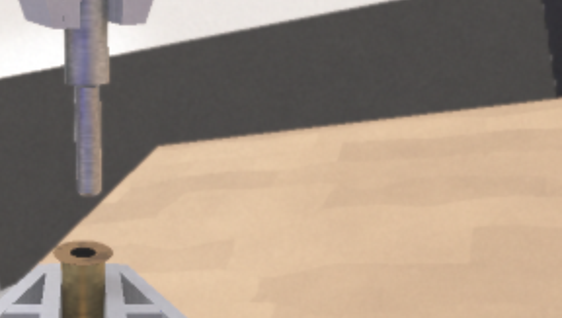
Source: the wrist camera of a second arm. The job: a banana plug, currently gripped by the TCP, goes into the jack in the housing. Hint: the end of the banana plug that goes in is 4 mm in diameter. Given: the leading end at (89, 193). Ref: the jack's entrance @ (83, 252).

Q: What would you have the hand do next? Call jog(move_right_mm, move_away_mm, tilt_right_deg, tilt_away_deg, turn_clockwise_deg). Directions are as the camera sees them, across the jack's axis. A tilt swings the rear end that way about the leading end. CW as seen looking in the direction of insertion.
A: jog(-1.0, -0.5, 1, -4, 0)
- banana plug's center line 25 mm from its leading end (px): (85, 37)
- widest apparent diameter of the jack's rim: 26 px
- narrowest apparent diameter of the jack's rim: 11 px
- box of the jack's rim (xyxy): [69, 247, 96, 258]
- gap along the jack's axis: 9.9 mm
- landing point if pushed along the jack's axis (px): (89, 251)
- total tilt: 4°
